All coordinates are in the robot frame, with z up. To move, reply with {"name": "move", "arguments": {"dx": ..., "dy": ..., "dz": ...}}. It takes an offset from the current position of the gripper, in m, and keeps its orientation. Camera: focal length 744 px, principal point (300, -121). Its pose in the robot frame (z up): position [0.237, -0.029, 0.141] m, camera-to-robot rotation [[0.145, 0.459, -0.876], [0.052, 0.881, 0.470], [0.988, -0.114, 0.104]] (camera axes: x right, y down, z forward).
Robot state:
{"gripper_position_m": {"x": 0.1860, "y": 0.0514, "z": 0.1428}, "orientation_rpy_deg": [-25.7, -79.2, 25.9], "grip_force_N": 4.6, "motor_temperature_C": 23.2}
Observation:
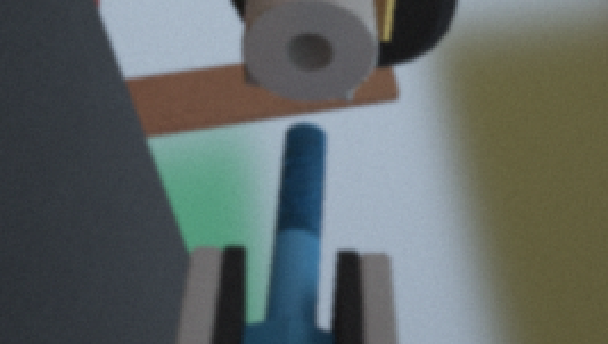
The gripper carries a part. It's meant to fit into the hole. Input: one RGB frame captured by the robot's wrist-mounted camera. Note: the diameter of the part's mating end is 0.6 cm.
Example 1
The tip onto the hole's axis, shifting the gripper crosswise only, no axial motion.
{"name": "move", "arguments": {"dx": 0.0001, "dy": -0.0046, "dz": 0.0005}}

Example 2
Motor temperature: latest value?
23.2 C
